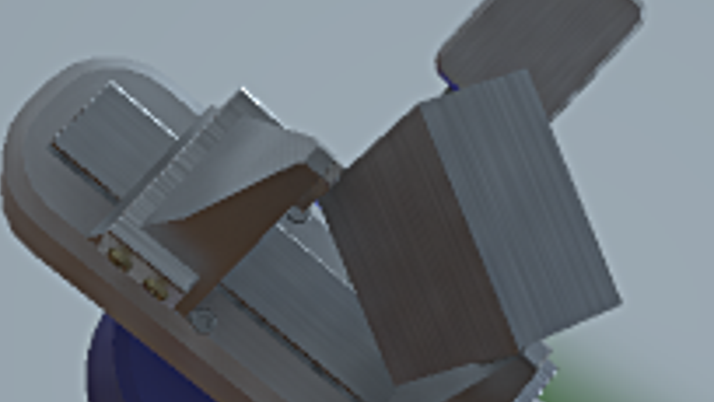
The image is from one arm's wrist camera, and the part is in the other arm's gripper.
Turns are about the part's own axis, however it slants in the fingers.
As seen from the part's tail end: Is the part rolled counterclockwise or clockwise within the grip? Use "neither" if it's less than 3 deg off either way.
counterclockwise
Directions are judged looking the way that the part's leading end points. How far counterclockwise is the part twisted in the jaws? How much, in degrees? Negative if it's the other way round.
28.3
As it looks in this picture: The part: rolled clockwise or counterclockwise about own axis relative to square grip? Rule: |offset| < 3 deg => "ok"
clockwise
